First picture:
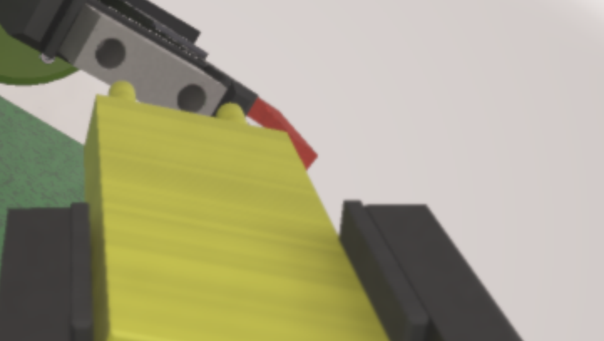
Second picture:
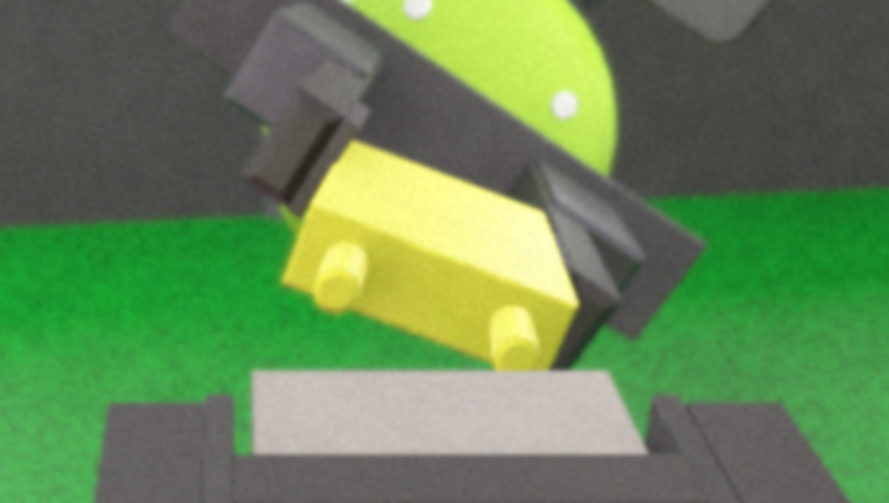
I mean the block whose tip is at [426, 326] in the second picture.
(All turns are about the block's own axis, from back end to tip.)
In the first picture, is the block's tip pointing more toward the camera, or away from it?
away
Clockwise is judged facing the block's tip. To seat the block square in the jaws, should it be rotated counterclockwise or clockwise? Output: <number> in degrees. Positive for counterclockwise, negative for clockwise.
-13
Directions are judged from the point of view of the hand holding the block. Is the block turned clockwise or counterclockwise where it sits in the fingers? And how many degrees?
clockwise, 13°
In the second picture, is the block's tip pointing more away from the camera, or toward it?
toward
